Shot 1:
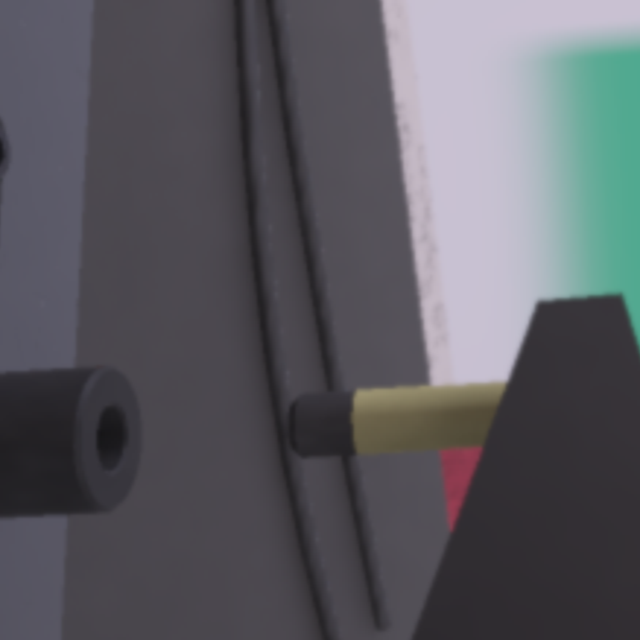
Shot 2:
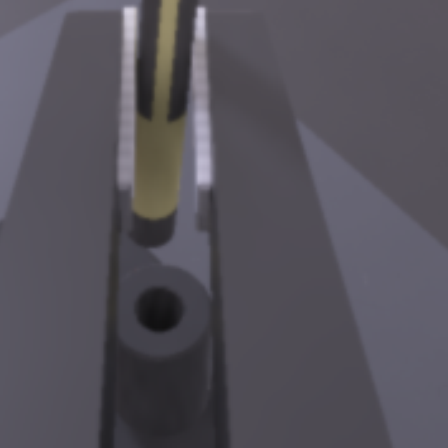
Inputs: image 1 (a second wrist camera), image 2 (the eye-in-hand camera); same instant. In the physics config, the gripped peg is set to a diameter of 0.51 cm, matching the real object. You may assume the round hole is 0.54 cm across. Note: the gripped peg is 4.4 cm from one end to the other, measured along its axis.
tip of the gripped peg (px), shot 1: (293, 426)
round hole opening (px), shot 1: (112, 438)
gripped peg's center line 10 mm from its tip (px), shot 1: (417, 418)
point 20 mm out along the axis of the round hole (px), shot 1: (350, 424)
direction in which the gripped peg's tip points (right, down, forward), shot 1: [-1.00, 0.06, 0.00]
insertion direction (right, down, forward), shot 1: [-0.99, 0.08, 0.09]
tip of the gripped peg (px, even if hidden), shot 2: (150, 232)
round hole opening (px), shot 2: (159, 309)
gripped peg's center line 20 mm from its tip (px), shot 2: (161, 93)
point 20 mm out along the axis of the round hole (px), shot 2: (159, 199)
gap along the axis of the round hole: 15.6 mm
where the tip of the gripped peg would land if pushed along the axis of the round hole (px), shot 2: (151, 315)
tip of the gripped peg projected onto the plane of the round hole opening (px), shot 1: (106, 437)

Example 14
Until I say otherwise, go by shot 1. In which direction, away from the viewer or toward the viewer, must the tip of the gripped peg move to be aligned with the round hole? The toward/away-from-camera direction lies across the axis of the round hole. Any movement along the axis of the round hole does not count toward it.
away

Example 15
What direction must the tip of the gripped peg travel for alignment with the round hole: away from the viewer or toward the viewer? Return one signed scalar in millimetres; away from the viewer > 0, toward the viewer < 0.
1.2
